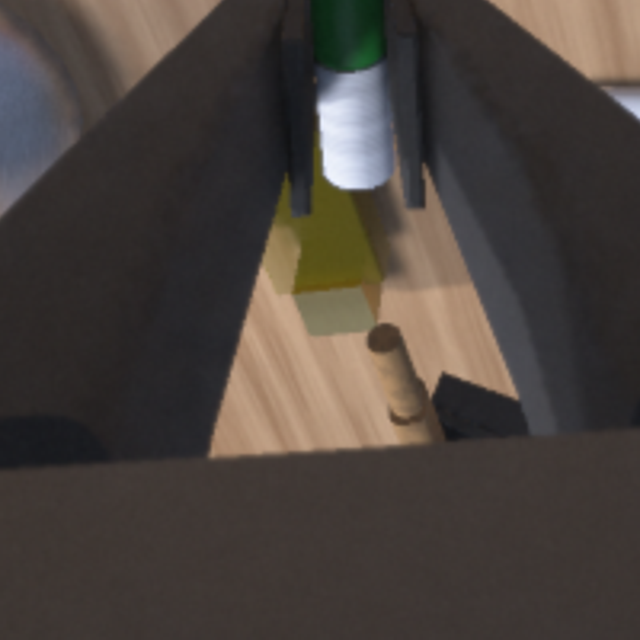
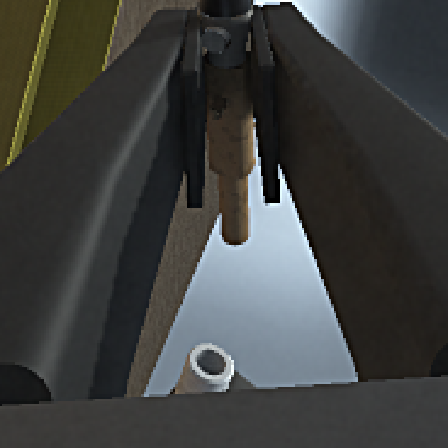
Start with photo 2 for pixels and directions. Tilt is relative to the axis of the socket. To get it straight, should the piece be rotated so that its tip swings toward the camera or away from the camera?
Toward the camera

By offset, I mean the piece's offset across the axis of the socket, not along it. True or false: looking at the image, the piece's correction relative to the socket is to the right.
True

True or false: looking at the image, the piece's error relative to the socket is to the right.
False

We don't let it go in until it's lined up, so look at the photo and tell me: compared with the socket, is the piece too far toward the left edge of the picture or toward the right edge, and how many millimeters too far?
Toward the left edge, 3.8 mm

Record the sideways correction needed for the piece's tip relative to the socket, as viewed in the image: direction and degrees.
Left, 17°

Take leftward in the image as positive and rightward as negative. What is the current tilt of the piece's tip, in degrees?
-17°

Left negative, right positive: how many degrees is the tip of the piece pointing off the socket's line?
17°
